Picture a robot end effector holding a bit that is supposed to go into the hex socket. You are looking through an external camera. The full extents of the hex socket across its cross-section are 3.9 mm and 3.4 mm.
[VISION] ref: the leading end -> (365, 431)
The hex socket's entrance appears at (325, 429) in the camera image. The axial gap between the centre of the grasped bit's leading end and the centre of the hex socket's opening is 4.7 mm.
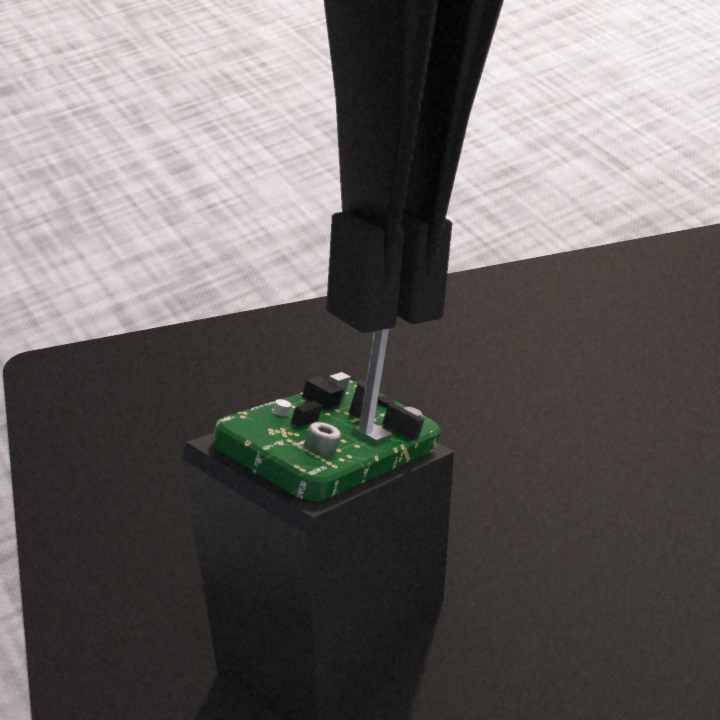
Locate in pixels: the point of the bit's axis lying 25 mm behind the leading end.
(380, 339)
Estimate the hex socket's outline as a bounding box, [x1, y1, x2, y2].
[318, 425, 332, 433]
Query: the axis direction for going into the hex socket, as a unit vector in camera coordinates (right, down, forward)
[-0.27, 0.90, 0.34]
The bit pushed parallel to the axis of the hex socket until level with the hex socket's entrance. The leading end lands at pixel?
(359, 448)
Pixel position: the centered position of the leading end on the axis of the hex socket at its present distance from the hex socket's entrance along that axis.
(330, 412)
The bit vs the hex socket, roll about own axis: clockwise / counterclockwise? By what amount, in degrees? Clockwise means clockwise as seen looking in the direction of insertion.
Unclear from this view: somewhere between 47° clockwise and 15° clockwise. I'd look again from closer, or from another side.
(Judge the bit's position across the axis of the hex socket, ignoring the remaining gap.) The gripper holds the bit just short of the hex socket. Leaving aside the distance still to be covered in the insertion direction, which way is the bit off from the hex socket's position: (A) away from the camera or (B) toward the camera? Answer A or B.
B
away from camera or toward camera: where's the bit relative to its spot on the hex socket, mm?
toward camera, 4.9 mm
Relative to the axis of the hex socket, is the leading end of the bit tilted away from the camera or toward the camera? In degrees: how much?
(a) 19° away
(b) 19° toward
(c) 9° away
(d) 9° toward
c
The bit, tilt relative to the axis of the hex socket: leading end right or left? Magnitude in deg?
Right, 7°
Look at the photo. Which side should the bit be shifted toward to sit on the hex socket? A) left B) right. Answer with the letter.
A
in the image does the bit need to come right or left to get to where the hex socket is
left
